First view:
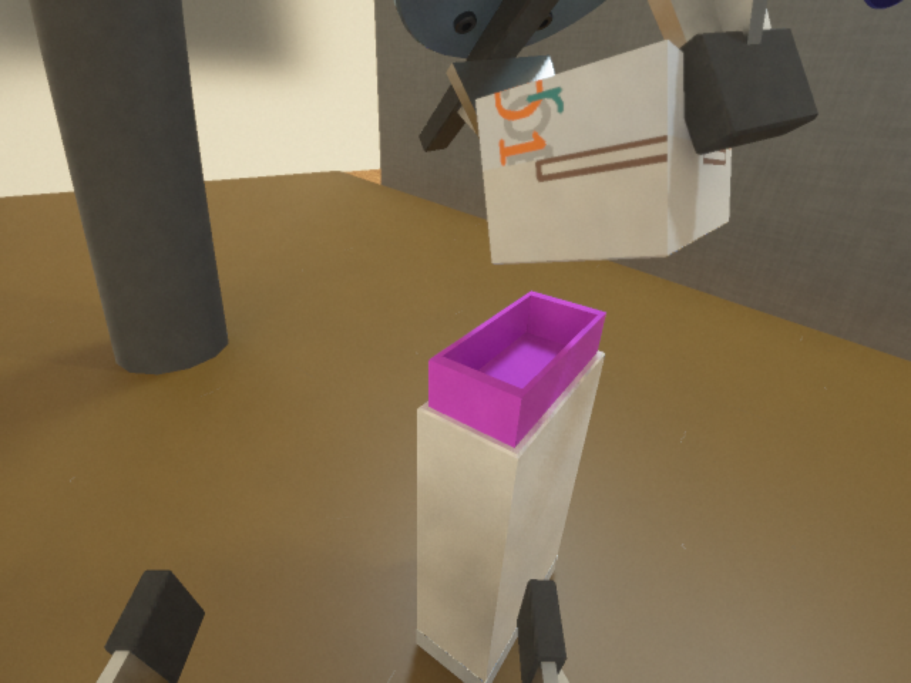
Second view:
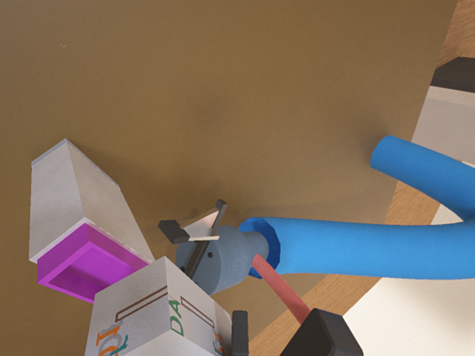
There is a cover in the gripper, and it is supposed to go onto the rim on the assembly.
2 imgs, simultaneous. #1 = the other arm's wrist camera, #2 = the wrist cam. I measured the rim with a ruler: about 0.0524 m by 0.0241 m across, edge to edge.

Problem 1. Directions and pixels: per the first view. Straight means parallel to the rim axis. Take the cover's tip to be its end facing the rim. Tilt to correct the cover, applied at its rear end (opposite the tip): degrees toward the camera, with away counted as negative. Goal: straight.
11°
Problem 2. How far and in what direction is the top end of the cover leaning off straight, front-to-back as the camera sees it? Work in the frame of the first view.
11° away from the camera
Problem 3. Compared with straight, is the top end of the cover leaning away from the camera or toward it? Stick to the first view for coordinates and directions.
Away
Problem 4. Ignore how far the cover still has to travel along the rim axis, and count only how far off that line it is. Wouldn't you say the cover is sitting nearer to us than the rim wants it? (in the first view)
Yes
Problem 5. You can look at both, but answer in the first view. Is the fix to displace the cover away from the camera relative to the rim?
Yes
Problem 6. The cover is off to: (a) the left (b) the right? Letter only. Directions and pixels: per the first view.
b
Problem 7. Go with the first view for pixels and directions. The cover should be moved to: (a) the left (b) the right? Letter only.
a
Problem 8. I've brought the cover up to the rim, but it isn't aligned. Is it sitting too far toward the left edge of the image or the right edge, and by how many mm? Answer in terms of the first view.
The right edge, 17.9 mm
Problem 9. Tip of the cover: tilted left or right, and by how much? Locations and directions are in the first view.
Right by 13°
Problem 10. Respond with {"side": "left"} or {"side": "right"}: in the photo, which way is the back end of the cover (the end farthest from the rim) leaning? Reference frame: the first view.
{"side": "left"}
